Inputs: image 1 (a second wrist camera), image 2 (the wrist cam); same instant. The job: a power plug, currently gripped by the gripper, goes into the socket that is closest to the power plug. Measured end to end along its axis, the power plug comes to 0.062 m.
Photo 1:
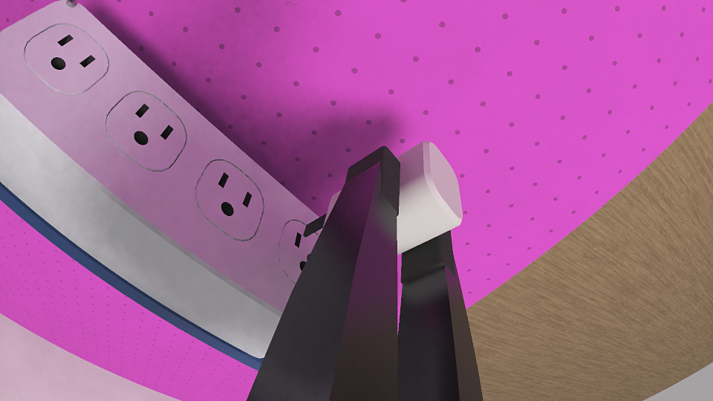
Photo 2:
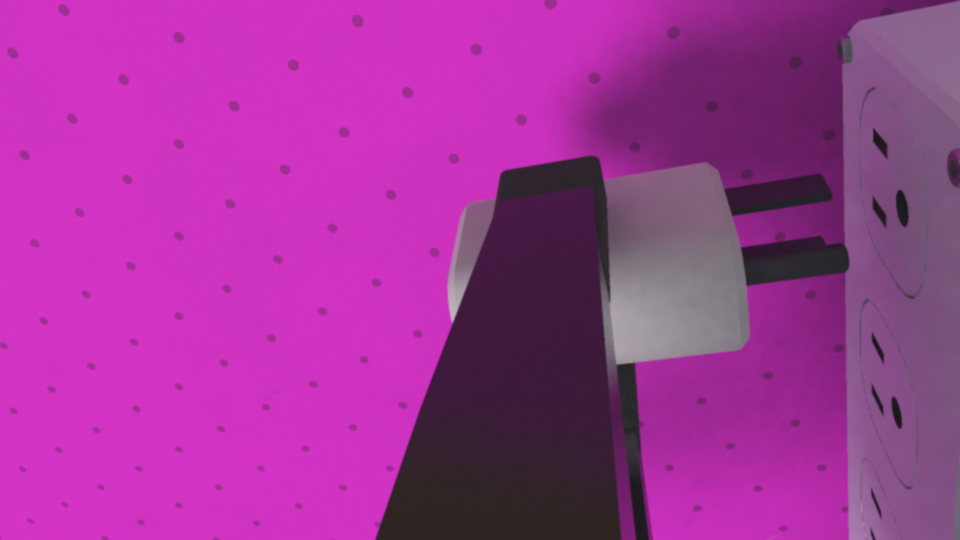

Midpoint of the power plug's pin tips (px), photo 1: [313, 249]
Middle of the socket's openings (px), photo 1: [306, 256]
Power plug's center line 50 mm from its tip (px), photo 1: [416, 194]
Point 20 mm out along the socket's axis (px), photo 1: [341, 238]
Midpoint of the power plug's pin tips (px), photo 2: [836, 235]
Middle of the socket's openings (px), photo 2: [889, 191]
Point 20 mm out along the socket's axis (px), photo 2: [760, 211]
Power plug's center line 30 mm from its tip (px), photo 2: [648, 263]
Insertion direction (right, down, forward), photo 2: [0.97, -0.15, -0.22]
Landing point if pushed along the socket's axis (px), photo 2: [896, 227]
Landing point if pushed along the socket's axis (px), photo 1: [297, 257]
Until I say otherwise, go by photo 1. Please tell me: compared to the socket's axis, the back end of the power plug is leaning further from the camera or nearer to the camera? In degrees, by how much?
0 degrees
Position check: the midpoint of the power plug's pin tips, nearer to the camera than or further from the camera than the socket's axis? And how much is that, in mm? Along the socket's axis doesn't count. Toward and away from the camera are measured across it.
Nearer, 6 mm
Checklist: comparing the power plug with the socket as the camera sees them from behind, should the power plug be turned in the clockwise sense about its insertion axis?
No
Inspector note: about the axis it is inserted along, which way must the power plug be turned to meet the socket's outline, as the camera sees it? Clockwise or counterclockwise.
counterclockwise
